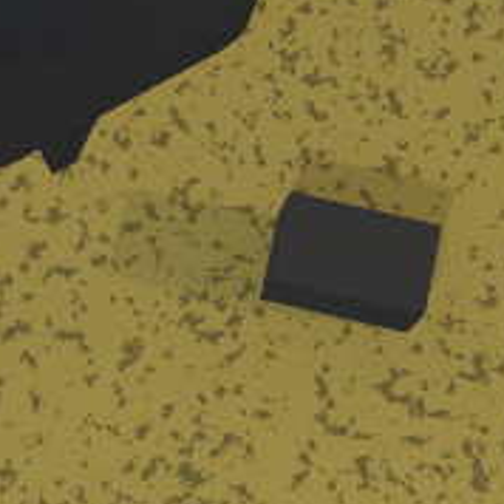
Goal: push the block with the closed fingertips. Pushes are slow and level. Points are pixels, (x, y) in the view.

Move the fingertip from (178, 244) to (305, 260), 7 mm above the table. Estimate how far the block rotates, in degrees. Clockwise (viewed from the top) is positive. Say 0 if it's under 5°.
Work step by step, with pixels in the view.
In the view, it goes mostly right.
The center of mass is at (349, 262).
The push's line passes through the center of mass.
Pushing right, through the center of mass, slides it with almost no turn.
Answer: 0
